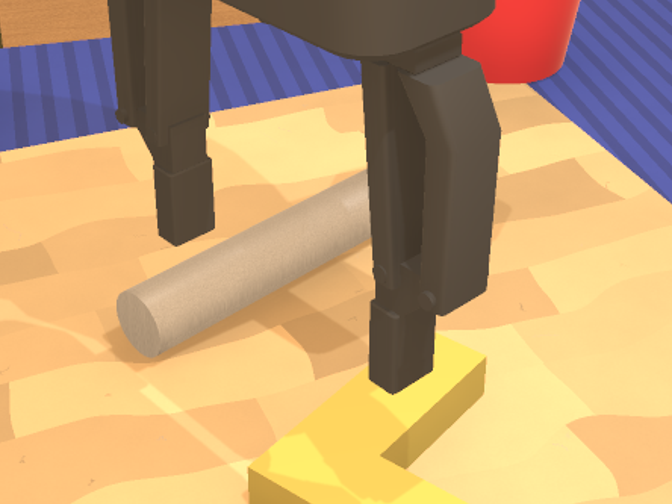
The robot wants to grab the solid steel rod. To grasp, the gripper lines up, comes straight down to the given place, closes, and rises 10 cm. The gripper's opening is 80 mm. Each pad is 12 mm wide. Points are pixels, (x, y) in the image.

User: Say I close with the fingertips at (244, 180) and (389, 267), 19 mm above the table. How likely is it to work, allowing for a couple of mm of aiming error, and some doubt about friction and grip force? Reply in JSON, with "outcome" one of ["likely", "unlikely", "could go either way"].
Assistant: {"outcome": "could go either way"}
